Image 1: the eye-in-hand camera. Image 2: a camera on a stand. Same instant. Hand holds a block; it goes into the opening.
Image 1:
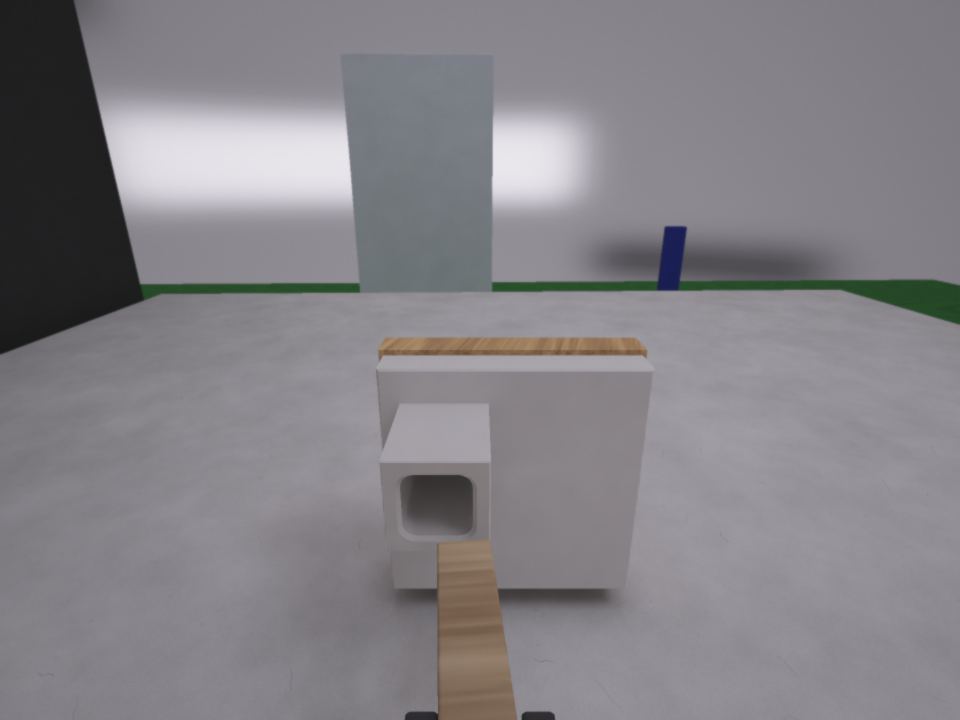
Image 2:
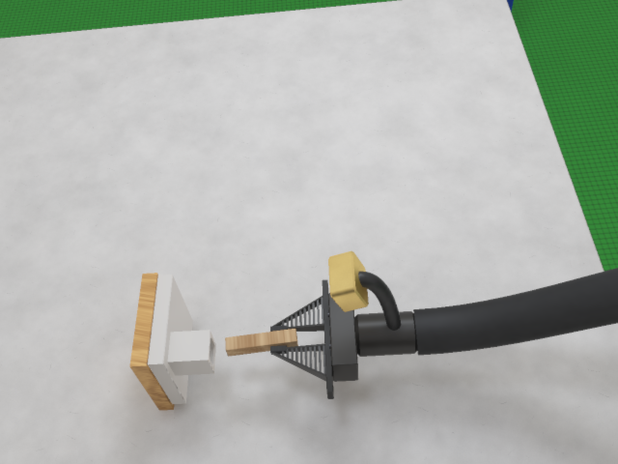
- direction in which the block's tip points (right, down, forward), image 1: [-0.08, -0.34, 0.94]
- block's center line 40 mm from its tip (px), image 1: (474, 703)
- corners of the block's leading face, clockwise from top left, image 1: (439, 542), (487, 539), (487, 577), (440, 580)
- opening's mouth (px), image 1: (436, 508)

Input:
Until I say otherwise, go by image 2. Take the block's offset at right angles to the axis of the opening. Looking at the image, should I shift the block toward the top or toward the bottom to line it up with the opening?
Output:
Shift it toward the bottom of the image.

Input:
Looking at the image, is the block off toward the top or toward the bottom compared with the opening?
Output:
It's off toward the top of the image.
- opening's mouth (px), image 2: (212, 351)
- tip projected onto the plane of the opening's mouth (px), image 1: (465, 531)

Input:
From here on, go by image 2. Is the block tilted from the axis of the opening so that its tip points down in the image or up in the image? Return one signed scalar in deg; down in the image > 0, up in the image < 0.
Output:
4

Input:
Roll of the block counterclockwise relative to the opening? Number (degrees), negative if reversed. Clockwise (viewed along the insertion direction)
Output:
0
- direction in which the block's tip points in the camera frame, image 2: [-0.99, 0.13, -0.01]
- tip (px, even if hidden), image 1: (463, 560)
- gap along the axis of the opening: 12 mm
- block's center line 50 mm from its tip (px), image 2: (276, 340)

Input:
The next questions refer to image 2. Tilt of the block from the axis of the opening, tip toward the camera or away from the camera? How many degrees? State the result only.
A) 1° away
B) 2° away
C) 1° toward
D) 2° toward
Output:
D

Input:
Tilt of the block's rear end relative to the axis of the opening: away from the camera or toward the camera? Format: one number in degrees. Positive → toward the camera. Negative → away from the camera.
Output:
-2
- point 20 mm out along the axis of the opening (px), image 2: (232, 350)
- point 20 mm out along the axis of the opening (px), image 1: (430, 557)
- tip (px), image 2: (226, 347)

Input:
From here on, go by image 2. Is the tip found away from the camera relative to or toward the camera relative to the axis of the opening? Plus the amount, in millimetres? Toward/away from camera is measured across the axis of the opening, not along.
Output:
away, 11 mm
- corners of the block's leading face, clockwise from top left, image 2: (225, 338), (227, 344), (227, 355), (225, 350)
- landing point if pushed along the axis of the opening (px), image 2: (214, 347)
